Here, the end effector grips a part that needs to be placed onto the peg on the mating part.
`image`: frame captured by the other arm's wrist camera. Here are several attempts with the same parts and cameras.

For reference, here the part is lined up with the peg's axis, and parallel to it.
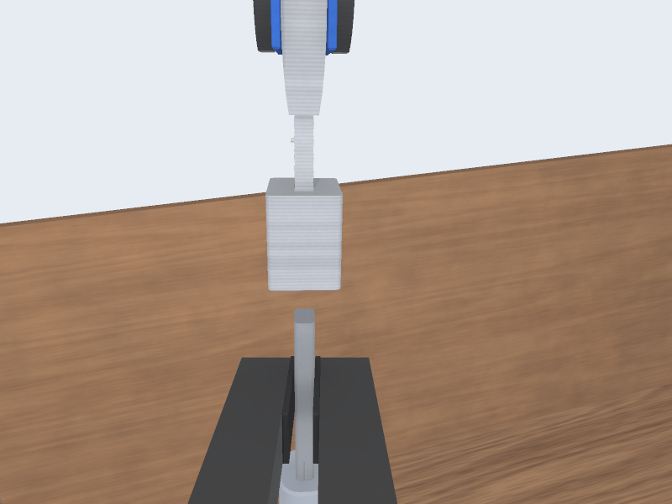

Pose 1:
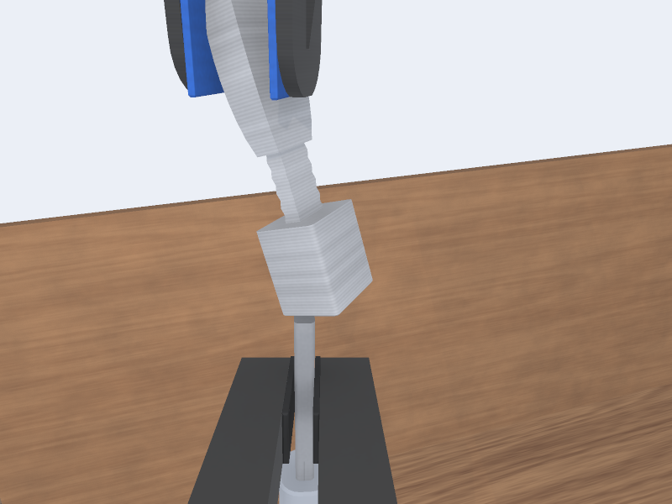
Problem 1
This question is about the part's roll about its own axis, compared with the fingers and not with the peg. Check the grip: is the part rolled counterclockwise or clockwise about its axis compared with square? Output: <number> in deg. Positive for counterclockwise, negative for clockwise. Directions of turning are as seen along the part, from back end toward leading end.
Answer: -18

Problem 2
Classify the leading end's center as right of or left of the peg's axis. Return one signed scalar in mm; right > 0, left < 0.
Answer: 5.3

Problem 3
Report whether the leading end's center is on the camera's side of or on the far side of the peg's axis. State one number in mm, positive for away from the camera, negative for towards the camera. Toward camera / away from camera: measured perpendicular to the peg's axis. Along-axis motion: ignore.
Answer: 0.8

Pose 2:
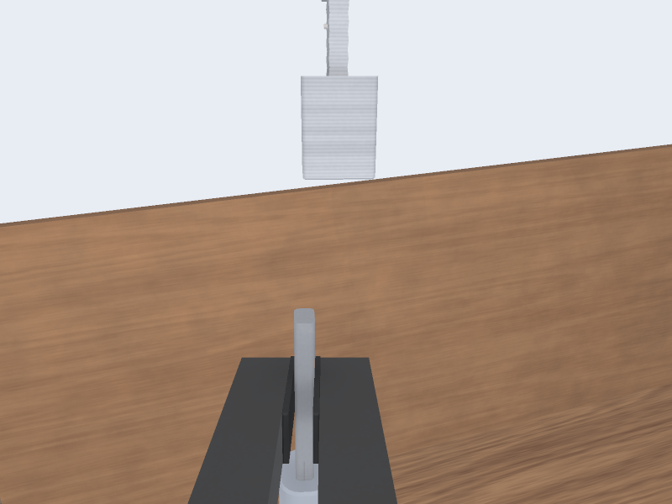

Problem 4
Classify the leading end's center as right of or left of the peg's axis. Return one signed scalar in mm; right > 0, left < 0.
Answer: 6.5

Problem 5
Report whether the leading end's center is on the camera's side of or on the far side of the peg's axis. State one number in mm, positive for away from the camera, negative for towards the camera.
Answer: 6.4

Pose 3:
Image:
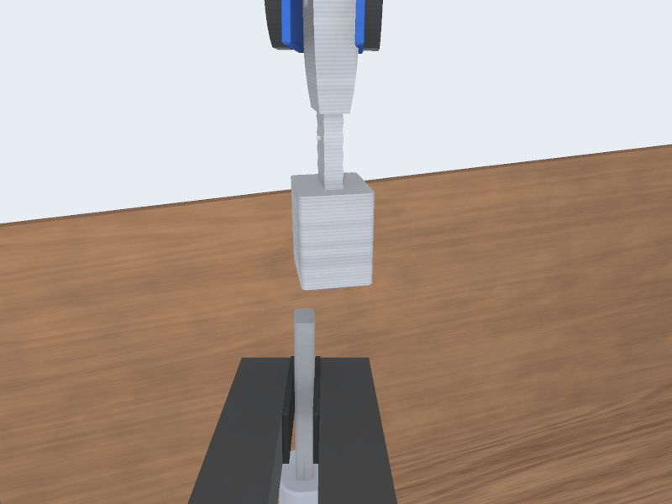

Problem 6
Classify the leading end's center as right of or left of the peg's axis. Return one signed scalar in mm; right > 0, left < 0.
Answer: 5.5

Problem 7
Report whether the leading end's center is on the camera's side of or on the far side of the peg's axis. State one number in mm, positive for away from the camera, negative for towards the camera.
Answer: 0.5

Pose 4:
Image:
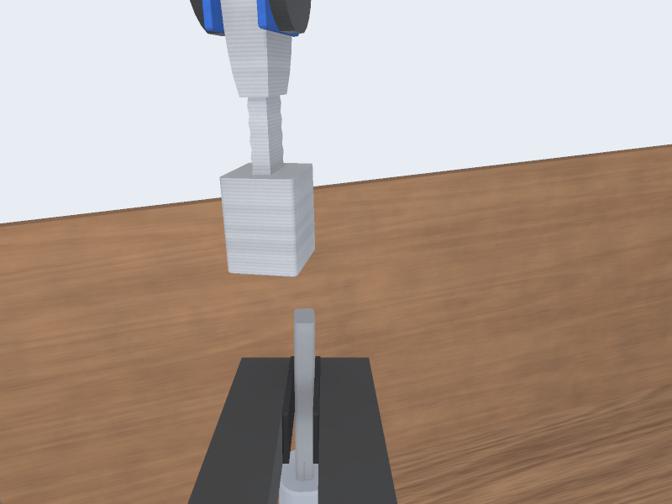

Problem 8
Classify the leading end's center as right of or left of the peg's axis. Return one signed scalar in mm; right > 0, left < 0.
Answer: -6.1

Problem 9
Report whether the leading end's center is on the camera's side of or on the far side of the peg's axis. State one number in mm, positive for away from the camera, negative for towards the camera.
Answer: 0.9

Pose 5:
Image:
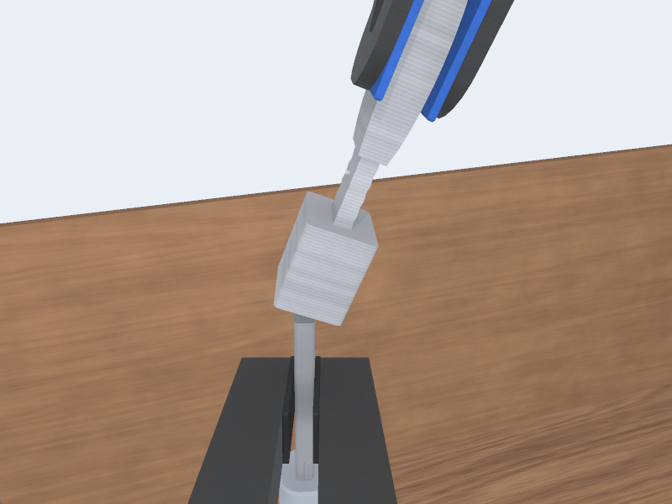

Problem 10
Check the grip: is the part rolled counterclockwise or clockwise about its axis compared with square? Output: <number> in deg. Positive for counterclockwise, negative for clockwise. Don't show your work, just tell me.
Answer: 0

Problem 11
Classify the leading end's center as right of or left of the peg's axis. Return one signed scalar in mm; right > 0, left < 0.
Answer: 0.7

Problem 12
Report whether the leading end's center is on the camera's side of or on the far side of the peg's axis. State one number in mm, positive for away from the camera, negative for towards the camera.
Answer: -1.2

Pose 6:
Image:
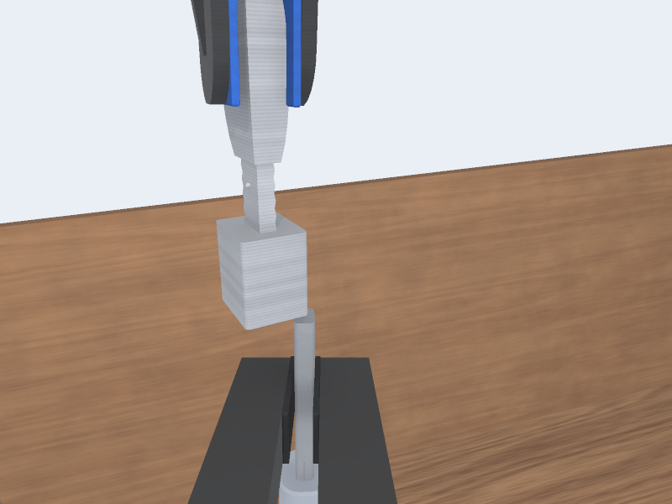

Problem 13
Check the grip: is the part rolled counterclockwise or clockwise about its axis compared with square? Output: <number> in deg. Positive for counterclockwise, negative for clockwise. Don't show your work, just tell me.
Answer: 9

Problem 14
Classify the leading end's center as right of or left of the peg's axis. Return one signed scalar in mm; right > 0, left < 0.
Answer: -8.6

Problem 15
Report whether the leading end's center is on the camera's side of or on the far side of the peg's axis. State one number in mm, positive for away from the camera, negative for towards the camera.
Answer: 3.8
